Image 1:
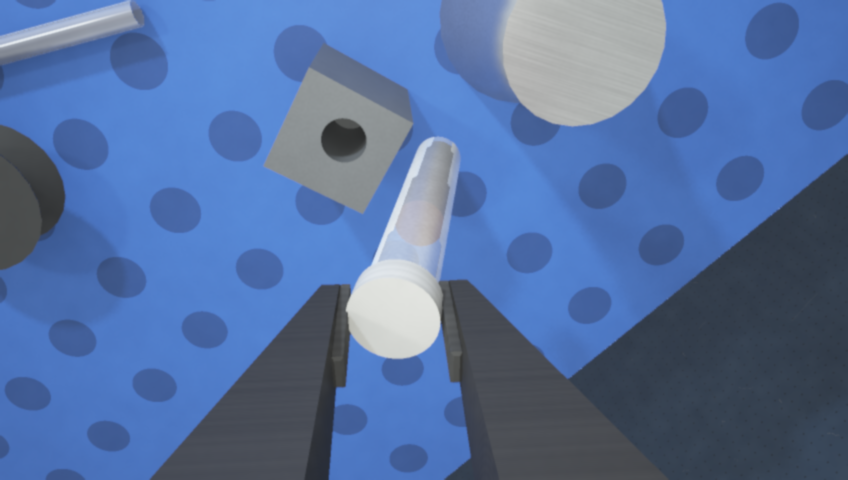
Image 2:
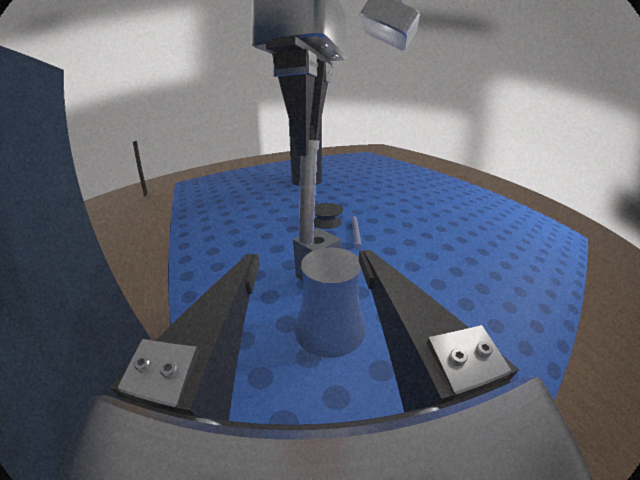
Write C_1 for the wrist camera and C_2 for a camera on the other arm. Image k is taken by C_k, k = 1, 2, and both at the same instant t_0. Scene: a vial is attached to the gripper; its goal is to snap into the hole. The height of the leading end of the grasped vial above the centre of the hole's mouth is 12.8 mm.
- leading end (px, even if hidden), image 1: (438, 157)
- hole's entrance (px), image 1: (343, 140)
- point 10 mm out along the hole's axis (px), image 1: (341, 150)
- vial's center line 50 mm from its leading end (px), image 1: (419, 226)
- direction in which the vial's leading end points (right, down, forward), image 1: [0.11, -0.44, 0.89]
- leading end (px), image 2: (305, 242)
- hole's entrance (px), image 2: (317, 240)
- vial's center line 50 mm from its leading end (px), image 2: (307, 186)
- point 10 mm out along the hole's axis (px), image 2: (317, 231)
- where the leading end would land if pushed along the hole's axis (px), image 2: (306, 255)
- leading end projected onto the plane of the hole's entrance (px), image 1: (435, 144)
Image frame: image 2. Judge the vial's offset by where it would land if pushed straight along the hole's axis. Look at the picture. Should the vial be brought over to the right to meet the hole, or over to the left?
right
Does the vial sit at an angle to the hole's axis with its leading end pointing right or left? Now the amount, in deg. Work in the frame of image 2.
left, 4°
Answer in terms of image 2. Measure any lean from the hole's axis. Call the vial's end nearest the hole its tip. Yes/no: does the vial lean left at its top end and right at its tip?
no
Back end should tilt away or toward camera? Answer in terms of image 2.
toward
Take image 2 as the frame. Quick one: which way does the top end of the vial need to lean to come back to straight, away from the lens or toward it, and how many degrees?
Toward the lens, 9°
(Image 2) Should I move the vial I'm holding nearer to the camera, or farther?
I should move it farther.
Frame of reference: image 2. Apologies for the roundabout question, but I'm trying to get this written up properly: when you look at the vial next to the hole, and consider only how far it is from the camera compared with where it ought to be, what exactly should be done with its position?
Move it farther from the camera
